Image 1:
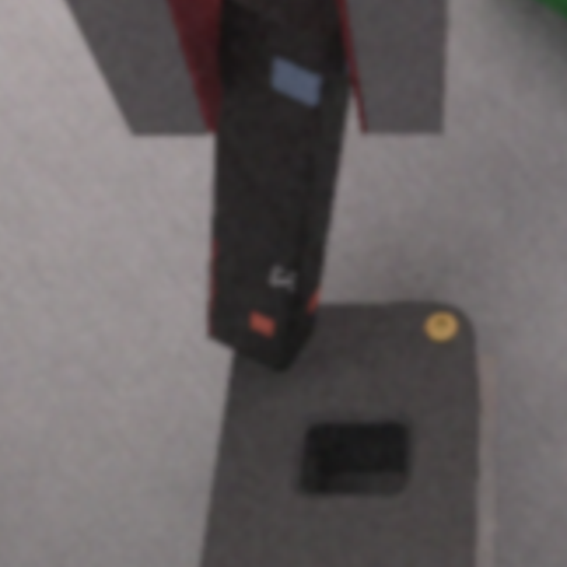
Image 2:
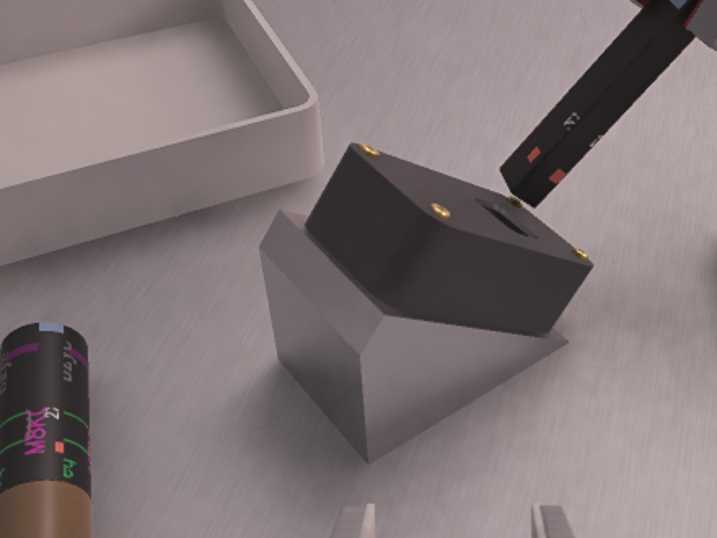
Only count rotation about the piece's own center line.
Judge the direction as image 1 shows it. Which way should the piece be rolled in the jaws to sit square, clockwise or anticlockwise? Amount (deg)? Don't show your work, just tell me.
anticlockwise, 23°
